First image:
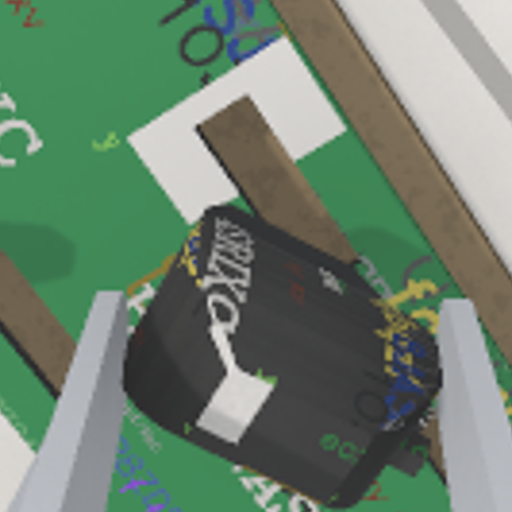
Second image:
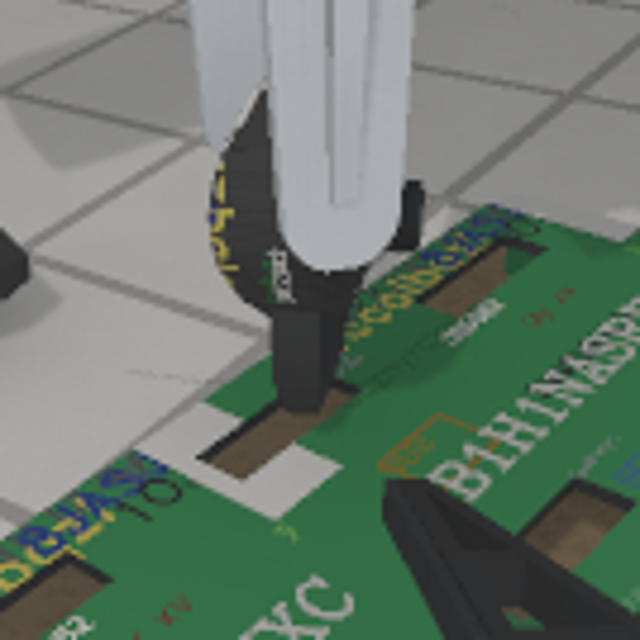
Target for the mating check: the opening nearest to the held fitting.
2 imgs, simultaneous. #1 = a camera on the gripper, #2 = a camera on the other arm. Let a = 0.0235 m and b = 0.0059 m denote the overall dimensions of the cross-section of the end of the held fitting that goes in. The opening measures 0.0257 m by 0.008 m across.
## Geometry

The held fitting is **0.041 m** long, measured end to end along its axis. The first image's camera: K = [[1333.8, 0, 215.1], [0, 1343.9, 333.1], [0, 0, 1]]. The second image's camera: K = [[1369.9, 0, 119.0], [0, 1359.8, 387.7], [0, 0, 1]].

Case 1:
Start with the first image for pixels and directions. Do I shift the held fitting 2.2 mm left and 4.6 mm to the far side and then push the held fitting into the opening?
Not yet. That move goes the wrong way. Swing the held fitting's back end 5° left, pivoting on its leading end. Roll it 27° clockwise, as seen from its back end. Move the held fitting 2.2 mm left and 4.6 mm to the near side. Then slide it straight in.
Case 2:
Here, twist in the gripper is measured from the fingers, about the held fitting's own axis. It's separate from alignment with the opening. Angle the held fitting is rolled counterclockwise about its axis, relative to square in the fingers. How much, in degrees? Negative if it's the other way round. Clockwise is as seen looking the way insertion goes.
-28
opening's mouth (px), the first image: (278, 195)
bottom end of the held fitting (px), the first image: (283, 249)
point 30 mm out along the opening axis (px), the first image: (249, 306)
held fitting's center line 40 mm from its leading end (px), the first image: (279, 430)
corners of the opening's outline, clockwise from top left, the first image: (192, 127), (247, 93), (362, 261), (308, 291)
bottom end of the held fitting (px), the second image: (314, 381)
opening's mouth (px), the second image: (281, 422)
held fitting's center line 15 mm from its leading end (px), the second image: (312, 277)
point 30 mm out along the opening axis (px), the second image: (277, 219)
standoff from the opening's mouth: 4.7 mm
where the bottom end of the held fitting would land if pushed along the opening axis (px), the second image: (315, 410)
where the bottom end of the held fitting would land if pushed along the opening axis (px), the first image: (287, 233)
